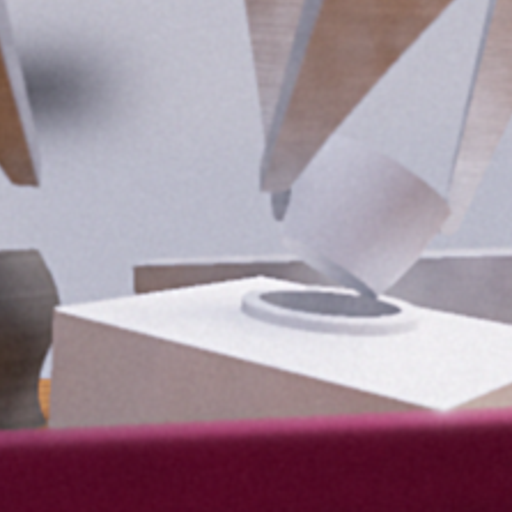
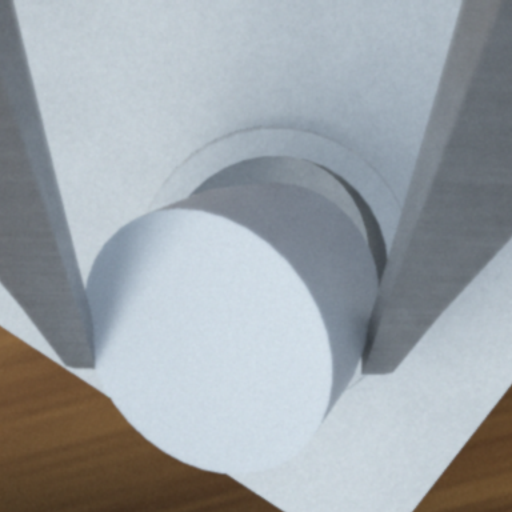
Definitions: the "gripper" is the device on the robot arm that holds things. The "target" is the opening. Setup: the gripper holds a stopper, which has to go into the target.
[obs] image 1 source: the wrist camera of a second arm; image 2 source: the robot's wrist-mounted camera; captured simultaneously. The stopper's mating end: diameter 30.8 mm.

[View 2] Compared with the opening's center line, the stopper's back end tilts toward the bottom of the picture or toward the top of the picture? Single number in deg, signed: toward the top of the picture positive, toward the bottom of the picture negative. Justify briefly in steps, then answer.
Leading end at (287,280)
20 mm back along its center line: (215,338)
If it were straight, that would be at (295,301)
The difference has a component of 40.9 px toward the bottom of the picture
At about 8.67 px/mm, that's 40.9 / 8.67 = 4.7 mm
Its back end leans asin(4.7 / 20) = 14° that way, so its leading end points toward the top of the picture
So: -14
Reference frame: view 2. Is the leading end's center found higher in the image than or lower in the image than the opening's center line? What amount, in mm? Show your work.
Leading end at (287,280), opening at (274,275)
Gap along the axis ≈ 7.8 mm
Pushed straight in, it lands at (284,273)
Its miss has a component of 2.0 px toward the top of the picture
Scale that way ≈ 7.37 px/mm
Offset = 2.0 / 7.37 = 0.3 mm
So: 0.3 mm higher
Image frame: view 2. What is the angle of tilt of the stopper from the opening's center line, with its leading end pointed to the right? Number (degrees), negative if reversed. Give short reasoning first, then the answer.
Leading end at (287,280)
20 mm back along its center line: (215,338)
If it were straight, that would be at (295,301)
The difference has a component of 79.6 px to the left
At about 8.64 px/mm, that's 79.6 / 8.64 = 9.2 mm
Its back end leans asin(9.2 / 20) = 27° that way, so its leading end points to the right
So: 27
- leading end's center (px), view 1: (327,267)
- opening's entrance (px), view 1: (329,302)
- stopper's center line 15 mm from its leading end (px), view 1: (364,209)
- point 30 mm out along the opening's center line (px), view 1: (344,164)
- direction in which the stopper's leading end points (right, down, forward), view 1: [-0.54, 0.84, -0.01]
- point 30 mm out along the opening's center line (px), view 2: (283,306)
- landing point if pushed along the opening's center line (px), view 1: (323,302)
